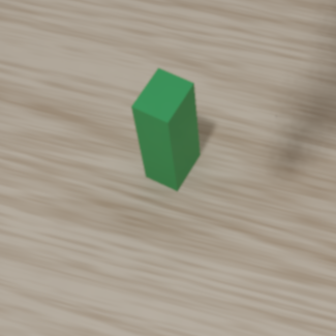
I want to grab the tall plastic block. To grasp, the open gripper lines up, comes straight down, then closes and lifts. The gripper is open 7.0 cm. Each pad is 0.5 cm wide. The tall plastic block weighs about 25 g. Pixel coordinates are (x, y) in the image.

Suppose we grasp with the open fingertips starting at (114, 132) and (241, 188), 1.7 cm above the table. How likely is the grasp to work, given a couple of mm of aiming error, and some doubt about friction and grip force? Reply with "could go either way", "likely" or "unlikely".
likely
